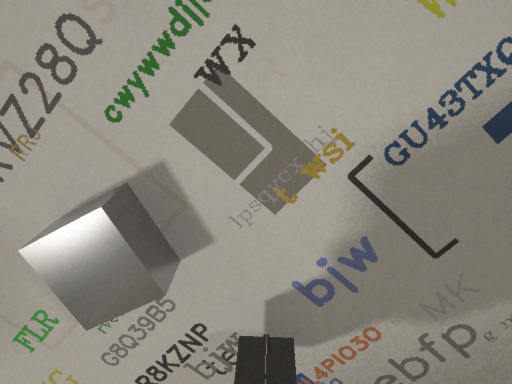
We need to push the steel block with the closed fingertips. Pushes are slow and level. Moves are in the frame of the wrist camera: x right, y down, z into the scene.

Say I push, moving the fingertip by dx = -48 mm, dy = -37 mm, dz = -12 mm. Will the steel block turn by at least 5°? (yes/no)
yes
